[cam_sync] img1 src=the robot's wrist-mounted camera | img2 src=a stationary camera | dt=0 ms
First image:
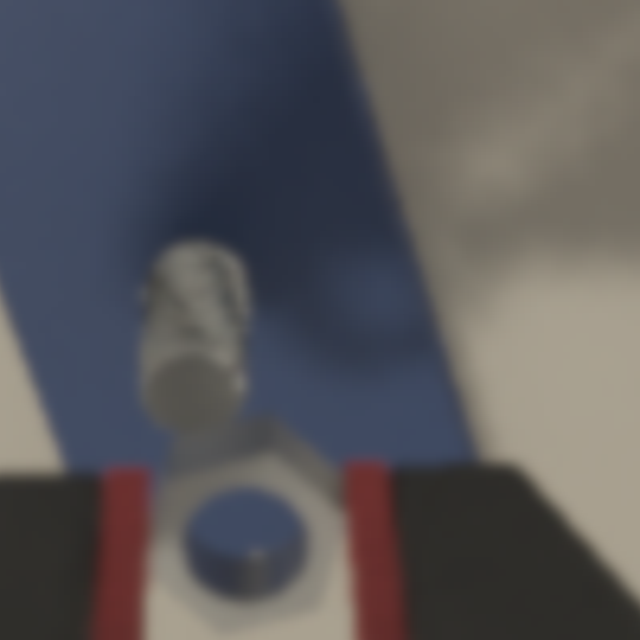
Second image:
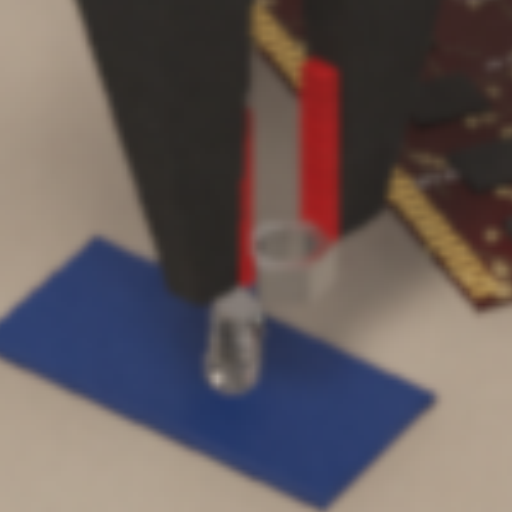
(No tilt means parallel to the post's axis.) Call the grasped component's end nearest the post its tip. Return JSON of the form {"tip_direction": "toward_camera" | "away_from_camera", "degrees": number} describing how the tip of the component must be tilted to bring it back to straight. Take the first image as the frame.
{"tip_direction": "toward_camera", "degrees": 8.3}

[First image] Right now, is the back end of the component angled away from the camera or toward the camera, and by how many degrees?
Toward the camera, 8.3 degrees

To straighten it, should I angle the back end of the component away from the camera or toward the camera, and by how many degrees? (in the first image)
Away from the camera, 8.3 degrees

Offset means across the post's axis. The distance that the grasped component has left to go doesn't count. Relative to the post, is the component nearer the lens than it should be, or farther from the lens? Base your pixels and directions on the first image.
Farther

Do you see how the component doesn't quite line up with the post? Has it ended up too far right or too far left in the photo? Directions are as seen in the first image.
It's ended up too far right.
